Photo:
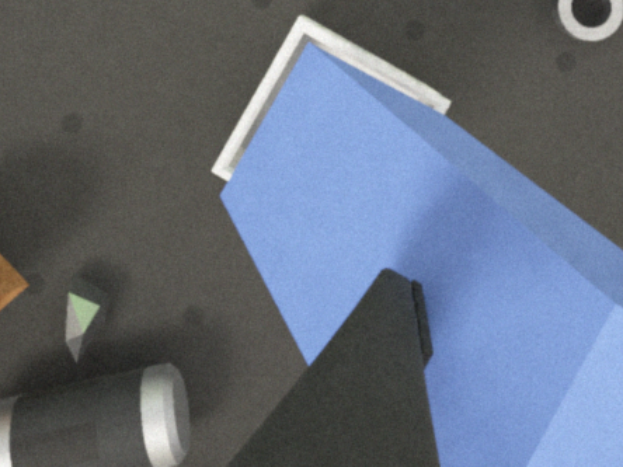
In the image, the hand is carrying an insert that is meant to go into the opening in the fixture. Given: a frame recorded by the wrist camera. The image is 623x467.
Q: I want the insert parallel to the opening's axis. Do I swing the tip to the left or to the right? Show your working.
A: Tip at (335,153)
50 mm back along its center line: (444,275)
If it were straight, that would be at (342,205)
The difference has a component of 104.1 px to the right
At about 6.87 px/mm, that's 104.1 / 6.87 = 15.2 mm
Its rear end leans asin(15.2 / 50) = 18° that way, so its tip points to the left
=> right
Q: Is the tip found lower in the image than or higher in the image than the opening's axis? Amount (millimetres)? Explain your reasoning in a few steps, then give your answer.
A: Tip at (335,153), opening at (332,136)
Gap along the axis ≈ 23.8 mm
Pushed straight in, it lands at (332,136)
Its miss has a component of 0.3 px toward the bottom of the picture
Scale that way ≈ 4.6 px/mm
Offset = 0.3 / 4.6 = 0.1 mm
=> lower, 0.1 mm
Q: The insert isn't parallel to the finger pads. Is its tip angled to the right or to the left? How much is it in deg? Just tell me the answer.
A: left, 22°
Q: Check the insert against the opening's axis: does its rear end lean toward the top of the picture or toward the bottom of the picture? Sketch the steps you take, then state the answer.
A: Tip at (335,153)
50 mm back along its center line: (444,275)
If it were straight, that would be at (342,205)
The difference has a component of 77.7 px toward the bottom of the picture
At about 7.05 px/mm, that's 77.7 / 7.05 = 11.0 mm
Its rear end leans asin(11.0 / 50) = 13° that way, so its tip points toward the top of the picture
=> down
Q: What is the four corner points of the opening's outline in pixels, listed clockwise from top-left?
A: (303,32), (435,106), (361,242), (227,166)
